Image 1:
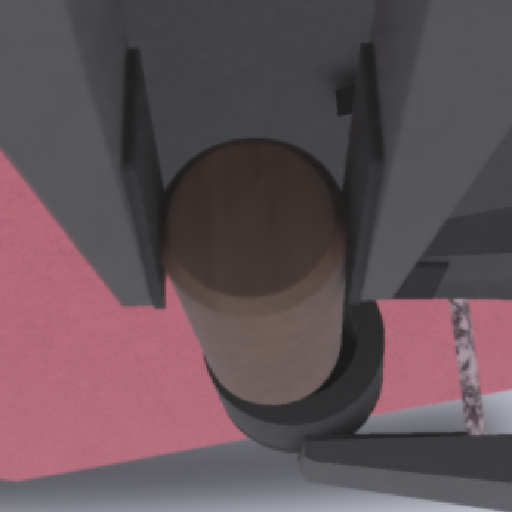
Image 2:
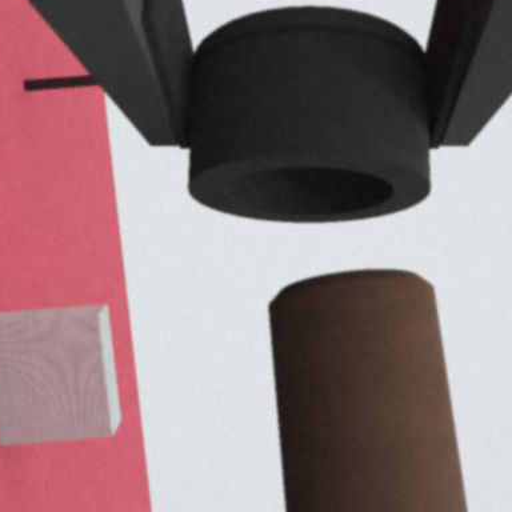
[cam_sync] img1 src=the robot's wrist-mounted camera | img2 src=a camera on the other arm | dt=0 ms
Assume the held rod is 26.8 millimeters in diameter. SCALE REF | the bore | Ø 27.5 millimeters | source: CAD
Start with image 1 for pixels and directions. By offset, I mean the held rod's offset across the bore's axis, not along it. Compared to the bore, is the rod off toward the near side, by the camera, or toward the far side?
Toward the near side, 5.9 mm.
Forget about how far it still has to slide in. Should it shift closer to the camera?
No
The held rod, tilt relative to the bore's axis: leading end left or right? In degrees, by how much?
1° left
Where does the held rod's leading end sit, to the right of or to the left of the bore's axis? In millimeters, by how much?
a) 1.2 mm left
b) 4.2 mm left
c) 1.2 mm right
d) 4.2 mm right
b
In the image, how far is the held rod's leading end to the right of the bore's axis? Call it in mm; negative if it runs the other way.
-4.2
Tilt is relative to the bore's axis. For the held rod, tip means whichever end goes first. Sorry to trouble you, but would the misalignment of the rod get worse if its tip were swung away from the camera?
Yes
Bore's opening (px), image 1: (292, 337)
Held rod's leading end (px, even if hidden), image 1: (272, 340)
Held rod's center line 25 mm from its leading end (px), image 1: (265, 300)
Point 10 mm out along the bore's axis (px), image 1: (289, 319)
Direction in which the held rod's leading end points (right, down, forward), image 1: [0.06, 0.27, 0.96]
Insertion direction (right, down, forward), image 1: [0.10, 0.36, 0.93]
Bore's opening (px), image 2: (309, 193)
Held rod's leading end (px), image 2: (349, 286)
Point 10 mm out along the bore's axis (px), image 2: (309, 253)
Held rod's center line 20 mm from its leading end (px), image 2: (364, 413)
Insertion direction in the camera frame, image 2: [0.00, -0.96, 0.29]
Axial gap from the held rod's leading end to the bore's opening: 14.7 mm
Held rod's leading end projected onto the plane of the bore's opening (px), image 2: (348, 198)
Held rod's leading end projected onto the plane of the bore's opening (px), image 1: (279, 366)
